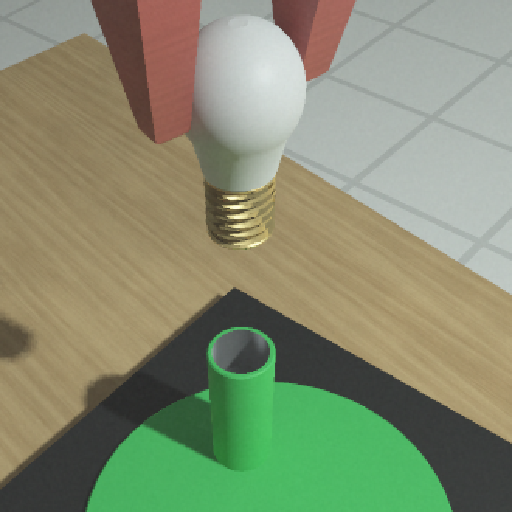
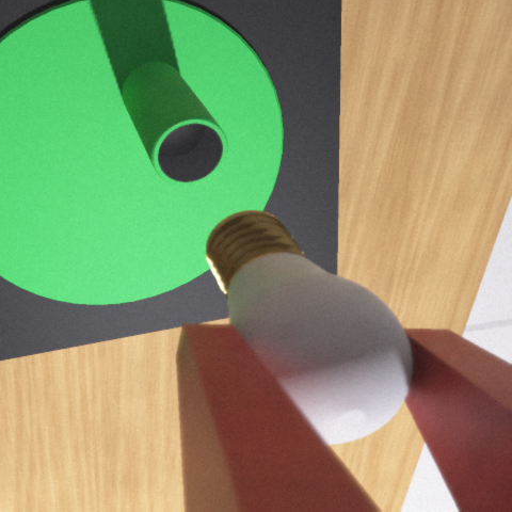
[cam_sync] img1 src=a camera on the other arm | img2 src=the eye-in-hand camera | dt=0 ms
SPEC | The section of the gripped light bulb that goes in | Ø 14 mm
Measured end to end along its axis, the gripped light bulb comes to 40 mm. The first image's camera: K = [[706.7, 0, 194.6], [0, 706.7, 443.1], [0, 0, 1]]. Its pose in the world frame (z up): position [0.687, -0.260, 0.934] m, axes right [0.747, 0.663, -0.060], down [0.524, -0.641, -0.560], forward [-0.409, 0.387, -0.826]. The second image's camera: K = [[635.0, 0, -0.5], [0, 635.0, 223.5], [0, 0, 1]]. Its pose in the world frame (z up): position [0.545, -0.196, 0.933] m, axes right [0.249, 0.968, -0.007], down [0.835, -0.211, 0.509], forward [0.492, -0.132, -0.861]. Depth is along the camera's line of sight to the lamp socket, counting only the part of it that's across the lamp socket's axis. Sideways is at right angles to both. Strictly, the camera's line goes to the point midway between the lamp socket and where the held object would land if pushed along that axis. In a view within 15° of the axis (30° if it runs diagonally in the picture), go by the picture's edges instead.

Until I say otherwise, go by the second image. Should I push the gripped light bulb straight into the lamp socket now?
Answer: Yes. It's lined up and straight, so slide it straight in.

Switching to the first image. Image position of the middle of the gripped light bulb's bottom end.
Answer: (240, 228)

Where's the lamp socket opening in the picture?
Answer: (240, 351)

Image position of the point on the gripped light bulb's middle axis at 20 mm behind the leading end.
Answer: (239, 138)

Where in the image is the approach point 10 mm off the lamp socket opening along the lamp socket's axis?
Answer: (240, 322)

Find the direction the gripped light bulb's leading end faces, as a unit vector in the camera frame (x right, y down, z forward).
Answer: [0.06, 0.56, 0.83]

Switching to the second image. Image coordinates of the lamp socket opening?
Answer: (190, 153)

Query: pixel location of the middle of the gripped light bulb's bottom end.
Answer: (244, 242)

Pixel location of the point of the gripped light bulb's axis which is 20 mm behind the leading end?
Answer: (288, 315)

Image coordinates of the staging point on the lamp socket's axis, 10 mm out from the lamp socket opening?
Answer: (202, 173)

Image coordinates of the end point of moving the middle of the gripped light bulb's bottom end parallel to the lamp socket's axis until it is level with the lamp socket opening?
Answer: (190, 153)

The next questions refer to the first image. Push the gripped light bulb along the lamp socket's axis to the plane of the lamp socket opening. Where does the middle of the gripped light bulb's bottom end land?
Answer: (241, 351)
